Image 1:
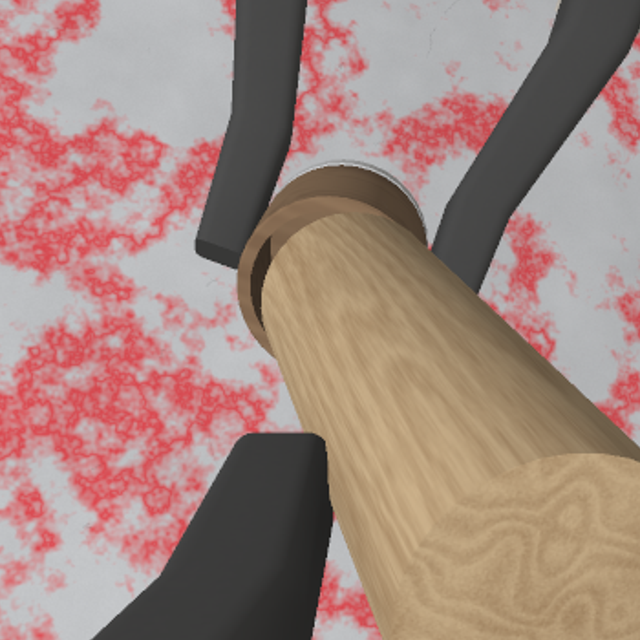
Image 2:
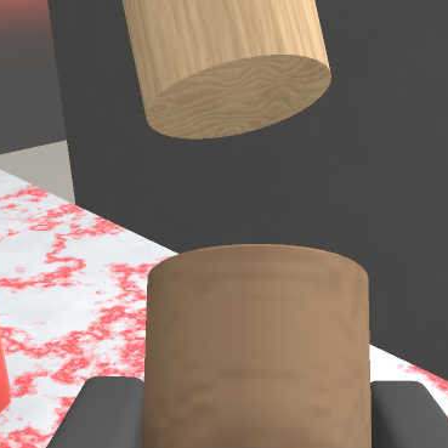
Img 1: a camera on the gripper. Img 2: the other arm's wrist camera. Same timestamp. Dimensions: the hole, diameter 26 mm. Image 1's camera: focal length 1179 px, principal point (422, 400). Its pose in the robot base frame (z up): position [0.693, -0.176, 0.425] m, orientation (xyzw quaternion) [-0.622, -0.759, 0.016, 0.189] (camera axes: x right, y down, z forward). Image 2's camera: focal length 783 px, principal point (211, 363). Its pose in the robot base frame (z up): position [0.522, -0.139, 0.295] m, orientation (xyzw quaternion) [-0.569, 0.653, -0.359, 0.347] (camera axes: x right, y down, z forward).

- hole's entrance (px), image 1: (330, 290)
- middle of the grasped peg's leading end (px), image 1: (352, 302)
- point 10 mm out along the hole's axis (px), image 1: (325, 309)
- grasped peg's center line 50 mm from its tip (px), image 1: (438, 430)
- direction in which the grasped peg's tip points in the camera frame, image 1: [-0.23, -0.34, 0.91]
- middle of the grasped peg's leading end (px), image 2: (238, 101)
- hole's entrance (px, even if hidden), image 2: (256, 279)
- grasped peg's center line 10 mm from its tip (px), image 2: (223, 31)
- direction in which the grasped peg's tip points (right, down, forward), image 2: [0.20, 0.98, -0.06]
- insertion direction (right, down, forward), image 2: [-0.02, 0.98, -0.18]
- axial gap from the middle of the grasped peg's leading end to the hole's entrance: 23.1 mm
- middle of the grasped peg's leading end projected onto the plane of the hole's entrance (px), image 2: (236, 264)
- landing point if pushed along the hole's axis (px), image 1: (362, 258)
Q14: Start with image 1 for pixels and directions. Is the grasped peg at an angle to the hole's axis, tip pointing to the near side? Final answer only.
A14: no
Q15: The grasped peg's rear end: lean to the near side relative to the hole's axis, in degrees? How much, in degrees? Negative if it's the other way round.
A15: 6
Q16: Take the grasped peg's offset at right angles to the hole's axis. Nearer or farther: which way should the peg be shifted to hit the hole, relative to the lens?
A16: Farther
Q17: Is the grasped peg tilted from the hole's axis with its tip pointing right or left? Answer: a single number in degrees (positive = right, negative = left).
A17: -13
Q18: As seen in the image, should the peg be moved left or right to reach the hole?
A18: Left
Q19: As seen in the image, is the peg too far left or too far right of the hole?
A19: Too far right
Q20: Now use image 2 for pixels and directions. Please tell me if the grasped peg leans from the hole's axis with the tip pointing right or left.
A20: right
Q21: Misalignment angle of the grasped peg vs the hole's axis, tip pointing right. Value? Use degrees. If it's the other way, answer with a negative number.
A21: 12
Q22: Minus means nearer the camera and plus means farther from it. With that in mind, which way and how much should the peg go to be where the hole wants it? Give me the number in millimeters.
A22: +6.8 mm
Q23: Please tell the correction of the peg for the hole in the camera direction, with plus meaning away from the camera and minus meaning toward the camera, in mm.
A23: +6.8 mm
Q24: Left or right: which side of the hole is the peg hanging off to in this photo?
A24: left
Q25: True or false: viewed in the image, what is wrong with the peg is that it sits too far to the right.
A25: False
